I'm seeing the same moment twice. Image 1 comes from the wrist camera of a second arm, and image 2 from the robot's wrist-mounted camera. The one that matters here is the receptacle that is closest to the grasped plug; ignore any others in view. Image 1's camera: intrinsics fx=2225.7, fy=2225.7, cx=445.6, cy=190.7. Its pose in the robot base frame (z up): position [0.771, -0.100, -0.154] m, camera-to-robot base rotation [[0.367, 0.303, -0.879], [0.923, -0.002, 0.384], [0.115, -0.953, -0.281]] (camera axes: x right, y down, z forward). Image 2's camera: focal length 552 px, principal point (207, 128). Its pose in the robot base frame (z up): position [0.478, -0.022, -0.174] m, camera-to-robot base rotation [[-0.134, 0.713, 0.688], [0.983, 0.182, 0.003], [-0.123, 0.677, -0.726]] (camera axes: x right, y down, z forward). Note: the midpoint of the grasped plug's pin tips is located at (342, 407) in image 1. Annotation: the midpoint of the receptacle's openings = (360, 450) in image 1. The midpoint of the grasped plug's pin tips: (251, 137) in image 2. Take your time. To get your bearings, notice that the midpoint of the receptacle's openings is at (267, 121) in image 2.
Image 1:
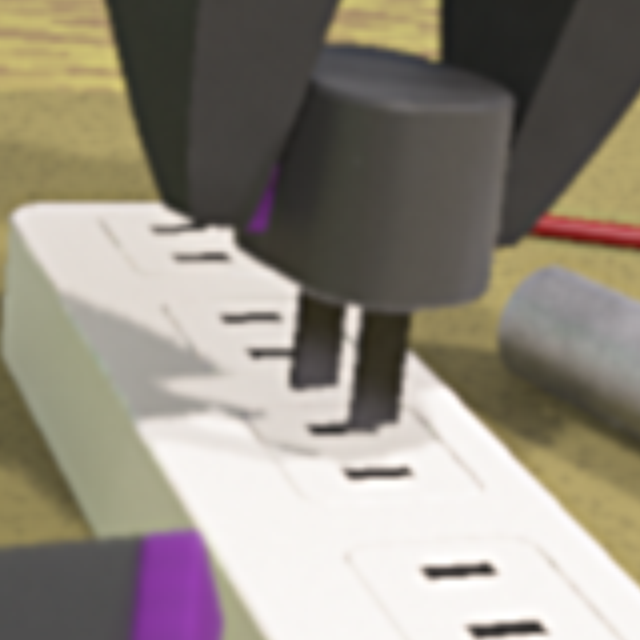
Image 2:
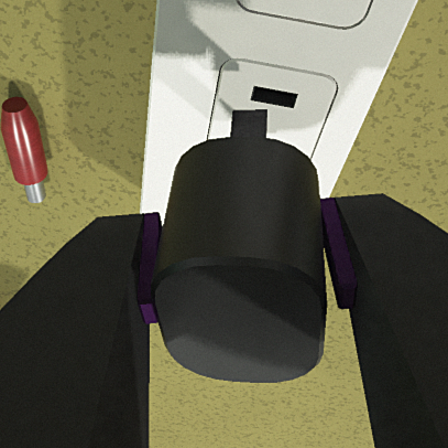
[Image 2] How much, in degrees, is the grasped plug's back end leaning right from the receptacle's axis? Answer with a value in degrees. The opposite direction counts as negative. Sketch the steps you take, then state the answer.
Tip at (251, 137)
30 mm back along its center line: (243, 271)
If it were straight, that would be at (238, 274)
The difference has a component of 4.2 px right
At about 6.68 px/mm, that's 4.2 / 6.68 = 0.6 mm
Its back end leans asin(0.6 / 30) = 1° that way, so its tip points left
=> 1
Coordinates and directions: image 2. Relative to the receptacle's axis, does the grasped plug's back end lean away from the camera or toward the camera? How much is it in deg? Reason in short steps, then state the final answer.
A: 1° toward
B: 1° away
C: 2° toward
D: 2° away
Tip at (251, 137)
30 mm back along its center line: (243, 271)
If it were straight, that would be at (238, 274)
The difference has a component of 3.3 px toward the camera
At about 3.71 px/mm, that's 3.3 / 3.71 = 0.9 mm
Its back end leans asin(0.9 / 30) = 2° that way, so its tip points away from the camera
=> C
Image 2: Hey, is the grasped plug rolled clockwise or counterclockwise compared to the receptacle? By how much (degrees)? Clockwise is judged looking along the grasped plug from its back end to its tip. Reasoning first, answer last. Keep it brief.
Across its tip, its midline runs from (235, 137) to (268, 137)
Matched to the receptacle, that would run from (235, 134) to (268, 140)
So it's rolled about 13° counterclockwise
=> counterclockwise, 13°
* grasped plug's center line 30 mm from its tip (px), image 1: (371, 155)
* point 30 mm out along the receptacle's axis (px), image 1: (387, 204)
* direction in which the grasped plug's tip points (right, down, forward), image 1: [-0.12, 0.96, 0.25]
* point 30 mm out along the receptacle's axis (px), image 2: (258, 248)
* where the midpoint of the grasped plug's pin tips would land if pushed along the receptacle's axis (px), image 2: (253, 118)
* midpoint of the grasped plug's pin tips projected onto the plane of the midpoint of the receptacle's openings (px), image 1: (337, 451)
